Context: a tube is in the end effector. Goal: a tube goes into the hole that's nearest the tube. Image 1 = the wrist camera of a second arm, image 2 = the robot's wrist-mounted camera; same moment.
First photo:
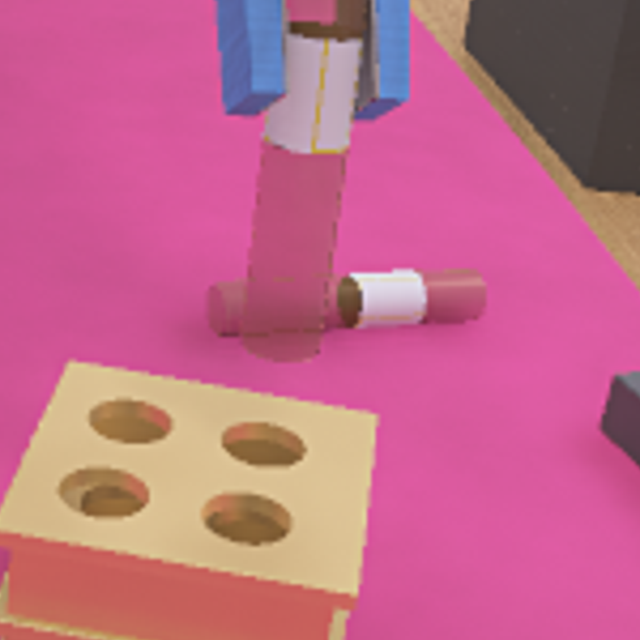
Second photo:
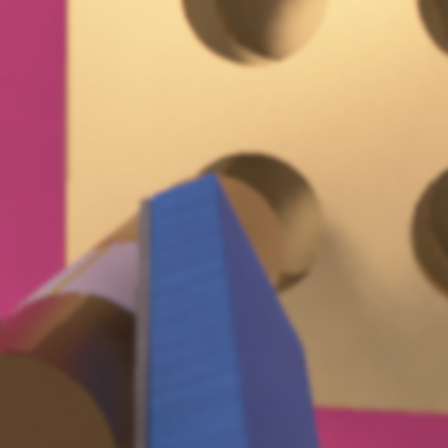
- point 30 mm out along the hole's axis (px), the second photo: (198, 256)
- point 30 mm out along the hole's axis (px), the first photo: (284, 311)
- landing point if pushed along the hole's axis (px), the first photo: (264, 445)
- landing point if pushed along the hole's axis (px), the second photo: (248, 224)
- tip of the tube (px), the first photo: (279, 347)

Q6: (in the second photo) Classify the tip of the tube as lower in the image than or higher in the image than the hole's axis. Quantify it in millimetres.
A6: higher, 0.2 mm
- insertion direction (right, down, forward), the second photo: [0.22, -0.10, 0.97]
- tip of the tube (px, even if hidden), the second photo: (211, 246)
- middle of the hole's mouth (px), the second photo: (249, 226)
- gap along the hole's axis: 22.2 mm

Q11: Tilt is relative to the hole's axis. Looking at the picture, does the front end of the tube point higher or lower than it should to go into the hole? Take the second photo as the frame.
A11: higher

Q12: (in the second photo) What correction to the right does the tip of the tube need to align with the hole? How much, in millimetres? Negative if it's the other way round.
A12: 0.1
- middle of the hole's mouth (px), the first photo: (263, 444)
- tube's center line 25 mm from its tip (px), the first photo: (295, 226)

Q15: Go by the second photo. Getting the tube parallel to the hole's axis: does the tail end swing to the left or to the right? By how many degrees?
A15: left, 1°

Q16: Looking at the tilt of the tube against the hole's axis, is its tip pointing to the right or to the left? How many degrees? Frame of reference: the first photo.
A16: right, 1°

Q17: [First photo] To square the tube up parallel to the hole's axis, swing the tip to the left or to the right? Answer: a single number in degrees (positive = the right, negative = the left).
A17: -1
